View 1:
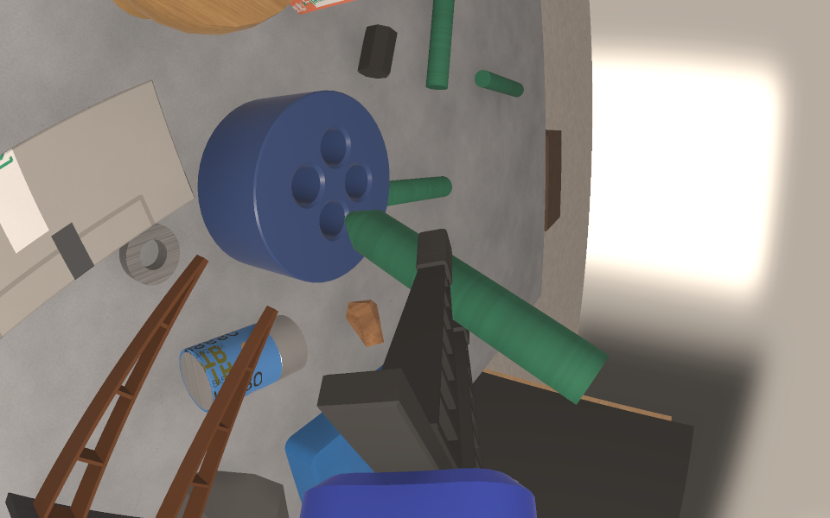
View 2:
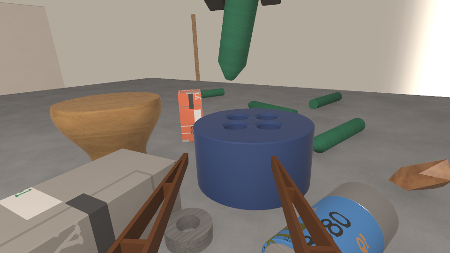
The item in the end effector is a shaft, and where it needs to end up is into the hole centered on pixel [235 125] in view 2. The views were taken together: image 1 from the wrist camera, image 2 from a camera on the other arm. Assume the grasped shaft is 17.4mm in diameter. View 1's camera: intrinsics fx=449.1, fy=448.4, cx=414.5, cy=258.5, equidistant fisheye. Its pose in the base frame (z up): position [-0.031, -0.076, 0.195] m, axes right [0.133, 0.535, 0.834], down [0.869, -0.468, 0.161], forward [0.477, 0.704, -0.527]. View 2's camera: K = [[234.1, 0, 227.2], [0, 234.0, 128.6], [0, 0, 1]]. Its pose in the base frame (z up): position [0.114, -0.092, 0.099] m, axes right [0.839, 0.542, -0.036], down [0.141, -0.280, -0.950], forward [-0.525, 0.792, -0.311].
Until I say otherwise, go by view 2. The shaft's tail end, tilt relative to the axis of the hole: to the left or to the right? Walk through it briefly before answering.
Tip at (229, 78)
30 mm back along its center line: (237, 29)
If it were straight, that would be at (227, 27)
The difference has a component of 9.3 px to the right
At about 1.73 px/mm, that's 9.3 / 1.73 = 5.4 mm
Its tail end leans asin(5.4 / 30) = 10° that way, so its tip points to the left
=> Right
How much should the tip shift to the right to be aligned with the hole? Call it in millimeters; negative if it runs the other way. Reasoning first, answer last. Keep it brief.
Tip at (229, 78), hole at (235, 125)
Gap along the axis ≈ 36.1 mm
Pushed straight in, it lands at (231, 132)
Its miss has a component of 4.4 px to the left
Scale that way ≈ 1.4 px/mm
Offset = 4.4 / 1.4 = 3.1 mm
=> 3.1
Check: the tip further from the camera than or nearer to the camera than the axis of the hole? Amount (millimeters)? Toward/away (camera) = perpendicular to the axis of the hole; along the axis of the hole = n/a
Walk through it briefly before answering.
View 2: tip at (229, 78), hole at (235, 125)
View 1: tip at (350, 218), hole at (308, 185)
Let g be the gap along the axis, d the offset away from view 2's camera, and s the offset to the right in view 2
s ≈ -3.1 mm
In view 2 it looks 29.9 mm out along the axis: 0.95 g + 0.3 d = 29.9
In view 1 it looks 11.1 mm across the axis (down is positive): -0.83 d + 0.55 s = 11.1
Solving: g = 36.3 mm, d = -15.4 mm
=> Nearer, 15.4 mm
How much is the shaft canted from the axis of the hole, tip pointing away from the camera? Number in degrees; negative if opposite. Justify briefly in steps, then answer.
If it were straight, the shaft would be seen about 84° from end-on
It's seen about 67° from end-on
Its tail end leans 84 - 67 = 17° nearer to the camera, so its tip points further from the camera
=> 17
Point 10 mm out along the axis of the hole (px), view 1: (324, 186)
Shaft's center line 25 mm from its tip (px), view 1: (398, 250)
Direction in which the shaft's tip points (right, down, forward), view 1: [-0.74, -0.49, 0.46]
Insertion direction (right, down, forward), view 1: [-0.83, -0.16, 0.53]
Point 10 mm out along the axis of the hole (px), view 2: (235, 112)
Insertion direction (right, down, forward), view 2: [0.04, 0.95, 0.31]
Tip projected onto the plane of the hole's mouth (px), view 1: (287, 209)
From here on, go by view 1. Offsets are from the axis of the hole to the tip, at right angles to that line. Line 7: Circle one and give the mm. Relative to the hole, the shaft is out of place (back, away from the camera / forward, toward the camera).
Forward, toward the camera, 10.6 mm
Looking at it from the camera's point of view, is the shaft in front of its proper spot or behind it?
front
